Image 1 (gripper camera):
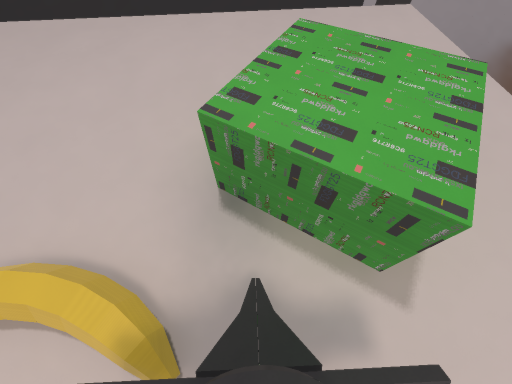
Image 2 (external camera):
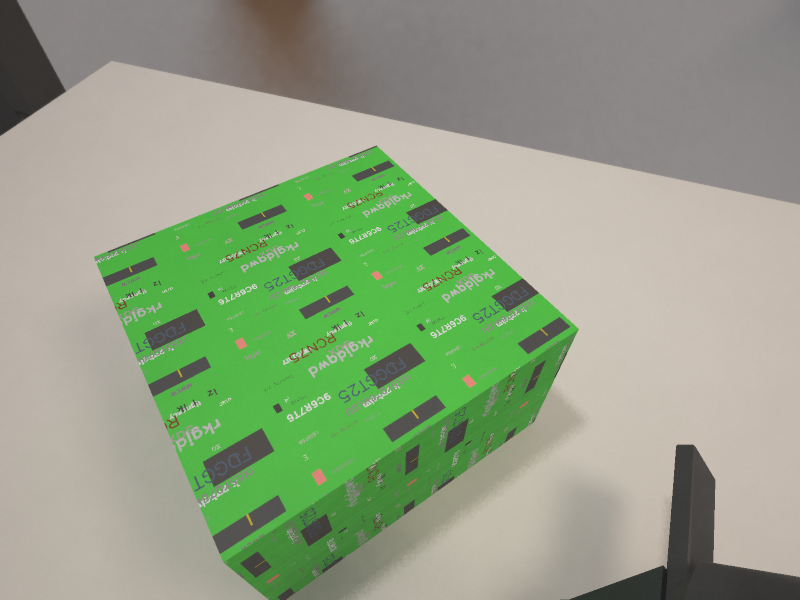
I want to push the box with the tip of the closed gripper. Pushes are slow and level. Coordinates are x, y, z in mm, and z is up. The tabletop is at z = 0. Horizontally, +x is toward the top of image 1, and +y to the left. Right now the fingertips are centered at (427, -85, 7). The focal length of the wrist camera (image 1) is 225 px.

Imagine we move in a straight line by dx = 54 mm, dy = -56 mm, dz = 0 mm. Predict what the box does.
It slides, and turns counterclockwise by about 10° (seen from above).

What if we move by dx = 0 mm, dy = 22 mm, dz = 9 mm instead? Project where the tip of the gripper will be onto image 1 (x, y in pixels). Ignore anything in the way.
(217, 279)

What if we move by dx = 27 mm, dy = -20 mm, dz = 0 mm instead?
(285, 239)

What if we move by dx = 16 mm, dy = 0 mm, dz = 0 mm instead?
(255, 256)

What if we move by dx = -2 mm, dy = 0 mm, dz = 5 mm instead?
(255, 284)

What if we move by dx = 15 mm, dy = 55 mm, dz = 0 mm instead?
(170, 258)
